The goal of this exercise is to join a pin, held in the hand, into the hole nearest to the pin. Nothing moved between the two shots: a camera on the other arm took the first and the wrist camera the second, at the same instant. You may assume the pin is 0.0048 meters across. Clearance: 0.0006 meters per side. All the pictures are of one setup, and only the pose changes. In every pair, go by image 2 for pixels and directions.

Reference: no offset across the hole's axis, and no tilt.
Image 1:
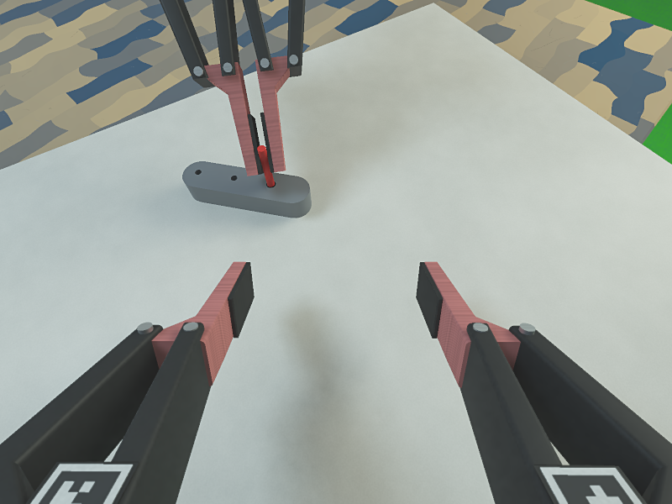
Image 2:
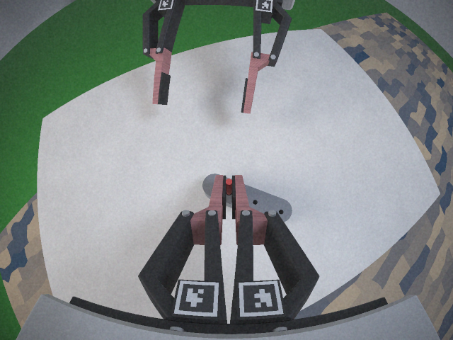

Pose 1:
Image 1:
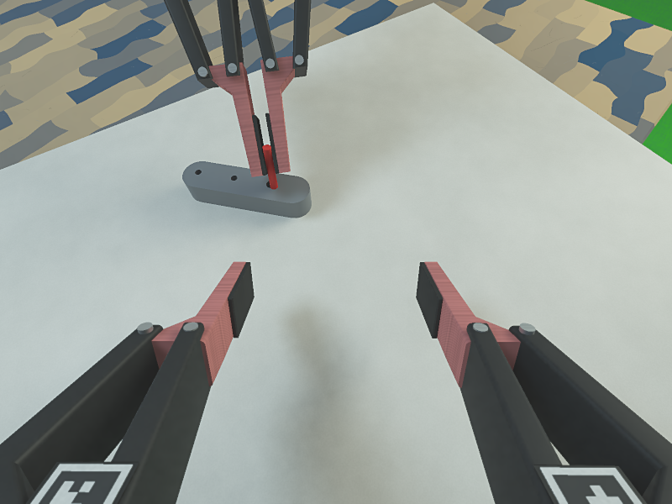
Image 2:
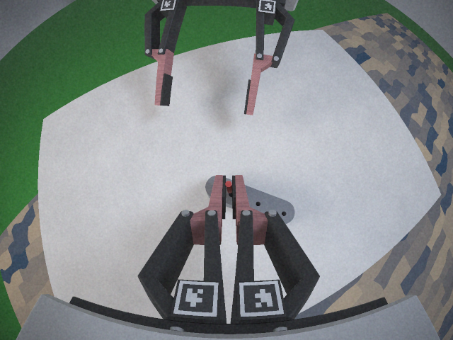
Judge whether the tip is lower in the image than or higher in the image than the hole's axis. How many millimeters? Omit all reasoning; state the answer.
Higher, 3 mm
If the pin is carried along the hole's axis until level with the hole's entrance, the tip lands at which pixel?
(229, 190)

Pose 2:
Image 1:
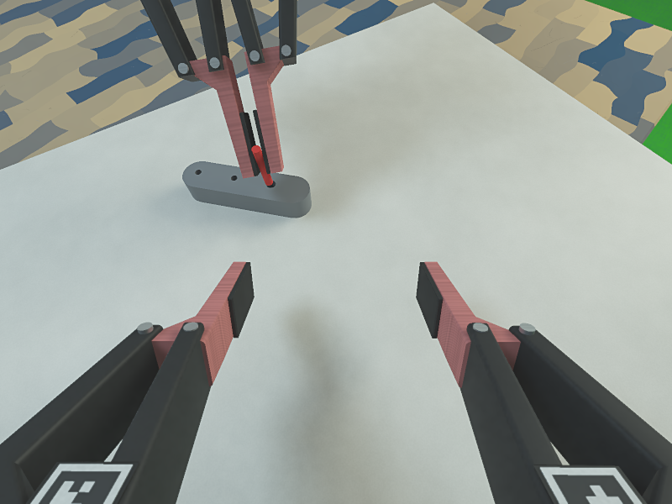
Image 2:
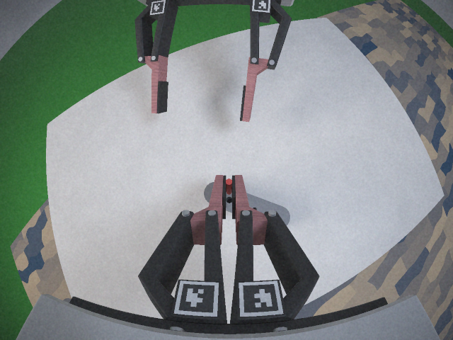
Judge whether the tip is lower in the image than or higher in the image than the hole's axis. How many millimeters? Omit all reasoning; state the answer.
Higher, 6 mm
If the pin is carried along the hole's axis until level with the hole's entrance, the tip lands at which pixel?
(229, 193)

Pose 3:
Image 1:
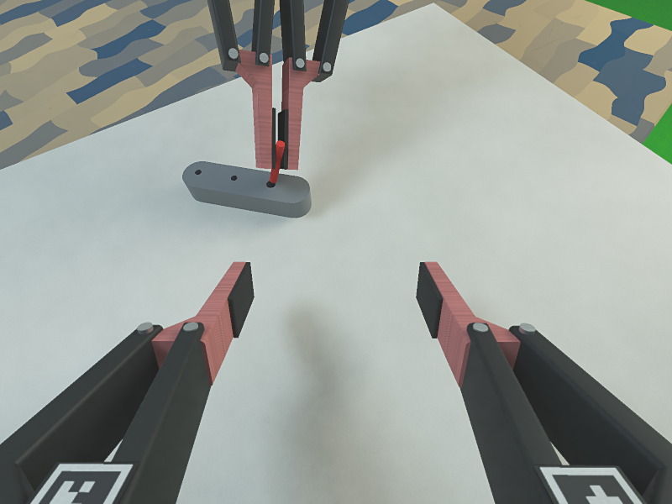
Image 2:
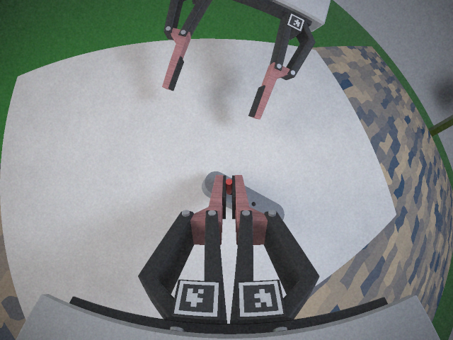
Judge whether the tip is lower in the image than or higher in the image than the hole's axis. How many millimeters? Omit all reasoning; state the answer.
Lower, 1 mm
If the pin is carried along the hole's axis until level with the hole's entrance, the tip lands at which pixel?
(228, 192)

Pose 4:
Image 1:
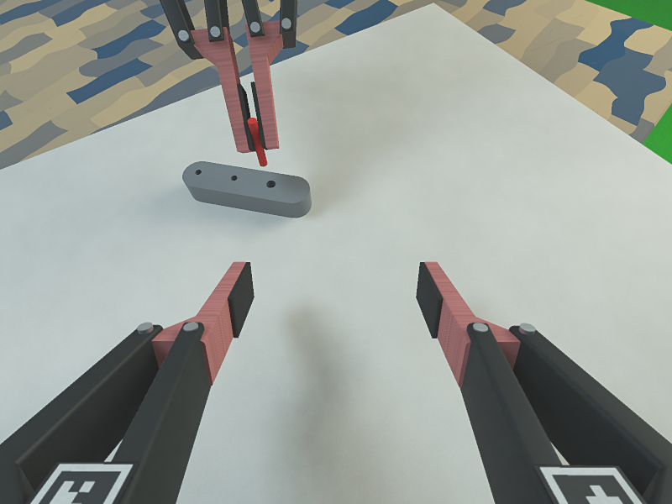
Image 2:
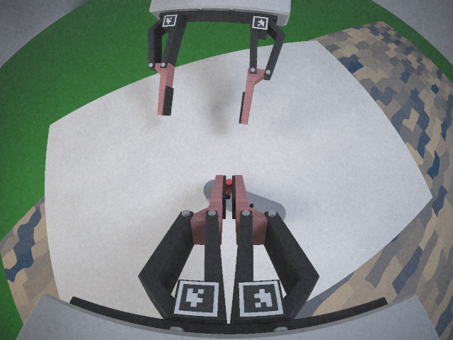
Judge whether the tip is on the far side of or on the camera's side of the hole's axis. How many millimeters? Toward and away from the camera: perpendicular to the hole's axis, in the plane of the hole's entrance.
Camera's side, 1 mm
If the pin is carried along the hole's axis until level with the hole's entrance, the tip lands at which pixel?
(229, 197)

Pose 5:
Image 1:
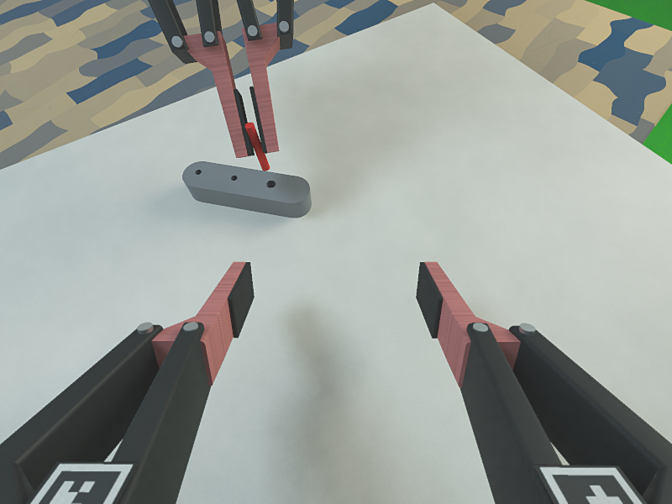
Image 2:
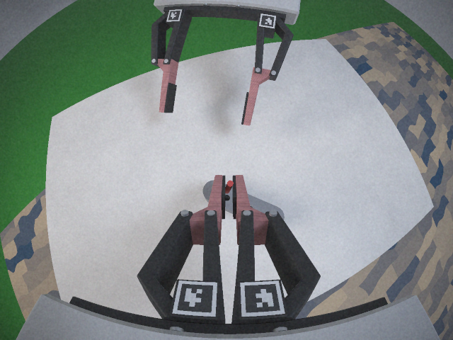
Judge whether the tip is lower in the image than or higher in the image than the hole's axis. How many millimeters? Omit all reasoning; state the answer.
Higher, 2 mm
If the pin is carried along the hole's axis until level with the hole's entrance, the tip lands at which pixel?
(227, 195)
